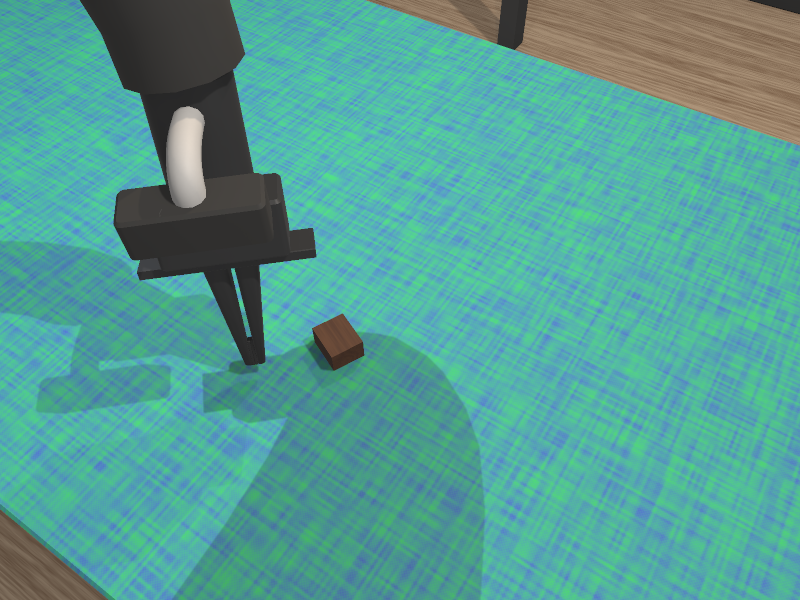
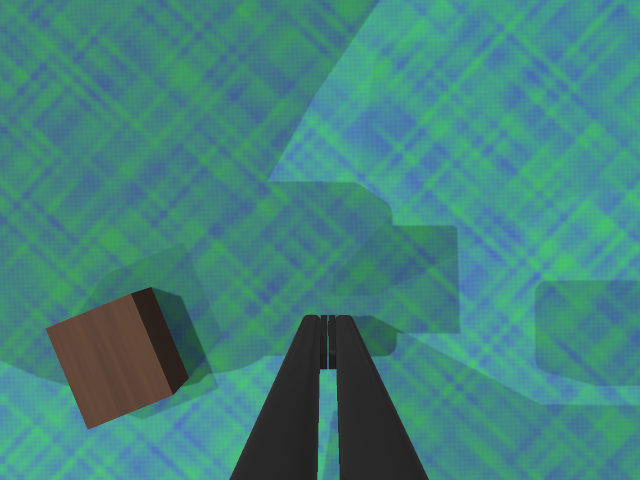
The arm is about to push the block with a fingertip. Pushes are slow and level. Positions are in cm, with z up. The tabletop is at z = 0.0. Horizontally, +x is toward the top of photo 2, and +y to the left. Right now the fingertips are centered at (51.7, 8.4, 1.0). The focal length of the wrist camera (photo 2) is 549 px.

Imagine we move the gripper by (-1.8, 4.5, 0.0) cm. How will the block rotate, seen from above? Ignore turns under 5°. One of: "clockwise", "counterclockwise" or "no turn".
clockwise
